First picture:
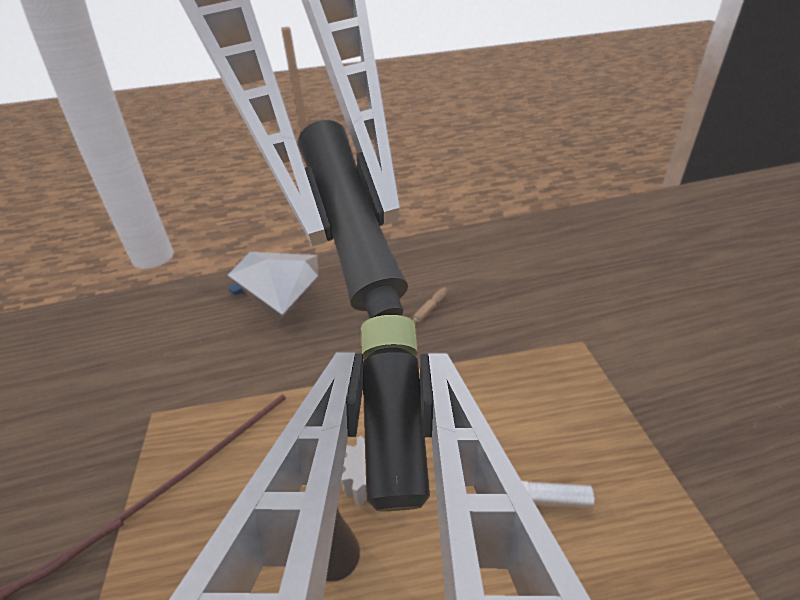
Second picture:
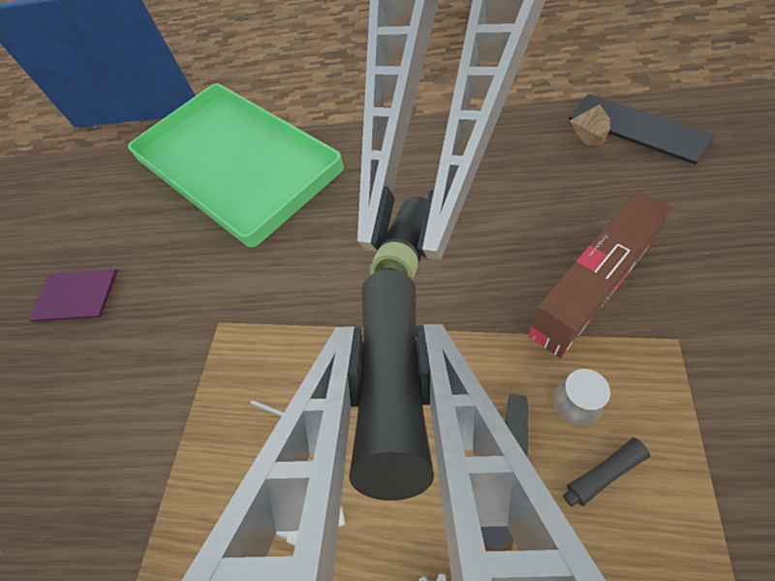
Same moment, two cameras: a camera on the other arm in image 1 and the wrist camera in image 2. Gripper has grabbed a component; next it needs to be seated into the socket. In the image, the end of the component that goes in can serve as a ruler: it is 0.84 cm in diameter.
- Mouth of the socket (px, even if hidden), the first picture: (388, 326)
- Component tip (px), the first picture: (387, 316)
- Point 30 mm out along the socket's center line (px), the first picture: (381, 224)
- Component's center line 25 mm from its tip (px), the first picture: (357, 234)
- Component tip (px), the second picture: (388, 279)
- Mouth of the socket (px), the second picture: (391, 274)
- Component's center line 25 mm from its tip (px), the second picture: (389, 339)
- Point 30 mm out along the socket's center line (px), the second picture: (358, 346)
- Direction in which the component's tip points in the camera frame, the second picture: [-0.01, -0.58, 0.81]
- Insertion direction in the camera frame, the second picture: [0.26, -0.59, 0.77]
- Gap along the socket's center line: 2.7 mm
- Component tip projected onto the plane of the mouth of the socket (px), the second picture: (391, 274)
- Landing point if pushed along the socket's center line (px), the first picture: (388, 326)
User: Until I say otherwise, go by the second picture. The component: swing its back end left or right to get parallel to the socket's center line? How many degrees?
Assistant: 14° left
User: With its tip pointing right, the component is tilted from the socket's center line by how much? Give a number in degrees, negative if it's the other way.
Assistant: -14
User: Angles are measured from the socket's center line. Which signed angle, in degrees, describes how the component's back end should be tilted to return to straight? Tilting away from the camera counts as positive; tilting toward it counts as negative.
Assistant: +7°
